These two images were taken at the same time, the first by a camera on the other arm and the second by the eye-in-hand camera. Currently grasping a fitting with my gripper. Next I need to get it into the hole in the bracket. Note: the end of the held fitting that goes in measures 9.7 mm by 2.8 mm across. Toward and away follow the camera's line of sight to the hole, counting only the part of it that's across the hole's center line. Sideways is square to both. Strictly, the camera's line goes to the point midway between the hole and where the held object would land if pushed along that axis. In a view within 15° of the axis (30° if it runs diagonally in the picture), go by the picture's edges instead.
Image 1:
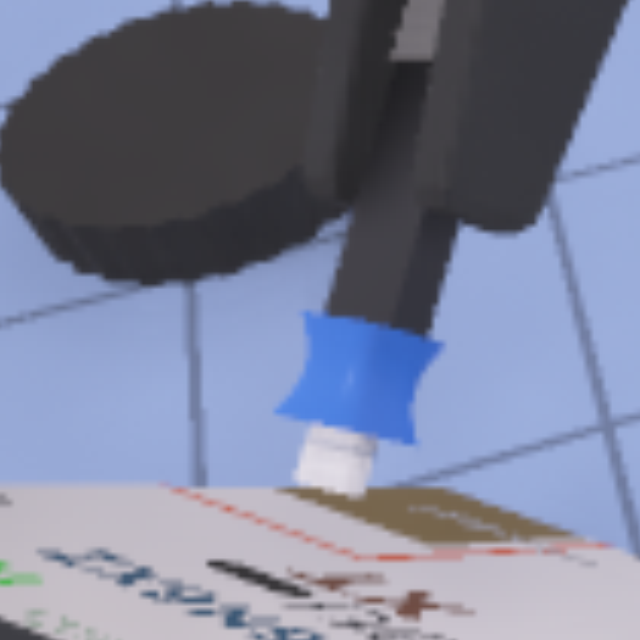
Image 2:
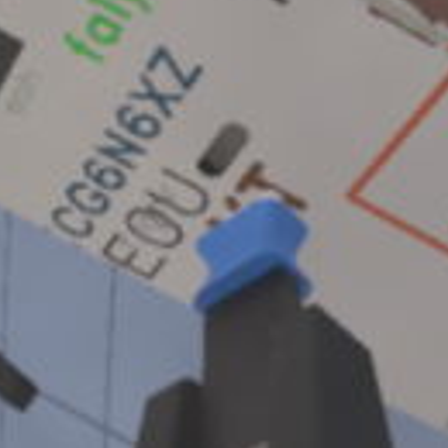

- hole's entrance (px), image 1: [260, 578]
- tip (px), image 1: [327, 489]
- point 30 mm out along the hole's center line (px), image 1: [345, 276]
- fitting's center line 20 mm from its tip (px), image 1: [383, 295]
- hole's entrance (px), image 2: [222, 151]
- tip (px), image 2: [251, 210]
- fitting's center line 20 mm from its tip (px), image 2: [252, 314]
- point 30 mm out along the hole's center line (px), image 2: [179, 302]
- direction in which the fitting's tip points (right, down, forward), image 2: [0.00, -0.54, 0.84]
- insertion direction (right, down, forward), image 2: [0.16, -0.55, 0.82]
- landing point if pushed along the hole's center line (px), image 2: [261, 170]
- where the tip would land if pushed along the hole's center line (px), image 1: [303, 574]
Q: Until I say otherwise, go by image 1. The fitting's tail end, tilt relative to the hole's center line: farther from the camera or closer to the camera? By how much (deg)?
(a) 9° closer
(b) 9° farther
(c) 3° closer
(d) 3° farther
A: b
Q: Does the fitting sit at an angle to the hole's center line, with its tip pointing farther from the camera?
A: no
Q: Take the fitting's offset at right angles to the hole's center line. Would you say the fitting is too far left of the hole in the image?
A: No
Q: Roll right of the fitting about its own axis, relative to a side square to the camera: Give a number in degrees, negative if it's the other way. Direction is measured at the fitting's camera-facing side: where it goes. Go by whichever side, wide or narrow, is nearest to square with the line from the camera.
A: 31
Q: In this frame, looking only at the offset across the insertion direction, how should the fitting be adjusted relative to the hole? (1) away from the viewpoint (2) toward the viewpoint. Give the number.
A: 2
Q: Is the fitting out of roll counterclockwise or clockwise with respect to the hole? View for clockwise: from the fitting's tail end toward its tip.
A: clockwise
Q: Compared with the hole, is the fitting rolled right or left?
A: left
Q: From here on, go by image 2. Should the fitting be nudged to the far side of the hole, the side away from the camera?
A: No
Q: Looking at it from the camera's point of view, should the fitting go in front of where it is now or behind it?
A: front
